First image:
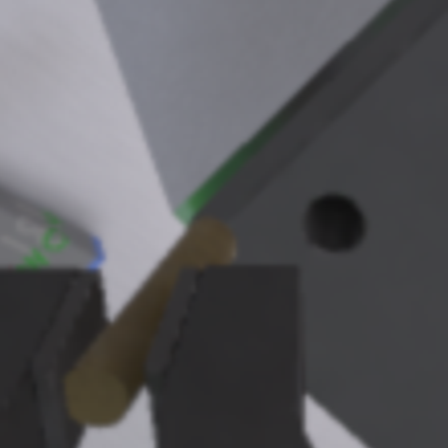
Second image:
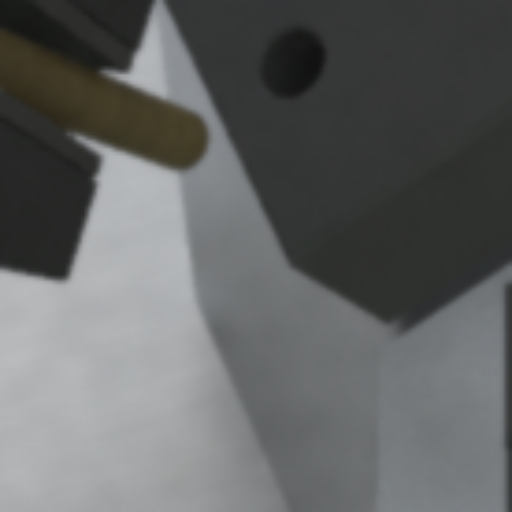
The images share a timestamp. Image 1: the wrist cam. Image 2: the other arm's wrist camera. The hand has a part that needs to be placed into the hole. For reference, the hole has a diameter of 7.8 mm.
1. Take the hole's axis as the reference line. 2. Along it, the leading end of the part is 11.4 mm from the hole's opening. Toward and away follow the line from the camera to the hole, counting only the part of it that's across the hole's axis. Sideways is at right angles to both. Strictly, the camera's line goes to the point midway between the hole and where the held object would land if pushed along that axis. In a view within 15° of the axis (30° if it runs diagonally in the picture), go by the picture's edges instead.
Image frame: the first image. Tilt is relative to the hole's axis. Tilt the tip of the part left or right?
Left

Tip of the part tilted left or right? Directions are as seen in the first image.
Right

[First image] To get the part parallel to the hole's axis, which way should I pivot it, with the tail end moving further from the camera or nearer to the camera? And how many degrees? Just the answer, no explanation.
5° nearer

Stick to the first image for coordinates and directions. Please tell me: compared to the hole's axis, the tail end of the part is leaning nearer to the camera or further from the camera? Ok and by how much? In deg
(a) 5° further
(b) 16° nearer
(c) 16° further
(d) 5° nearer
a

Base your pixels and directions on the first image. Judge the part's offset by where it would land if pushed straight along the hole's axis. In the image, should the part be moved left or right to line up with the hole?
Right
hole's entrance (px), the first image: x=333, y=224
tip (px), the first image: x=210, y=243
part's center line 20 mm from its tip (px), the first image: x=154, y=317
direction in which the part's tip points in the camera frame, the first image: [0.09, -0.44, 0.90]
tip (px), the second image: x=181, y=140
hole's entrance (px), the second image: x=290, y=62
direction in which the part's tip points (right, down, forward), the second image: [0.37, 0.11, 0.92]
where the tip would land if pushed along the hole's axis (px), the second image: x=241, y=178
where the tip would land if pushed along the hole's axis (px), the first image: x=224, y=211
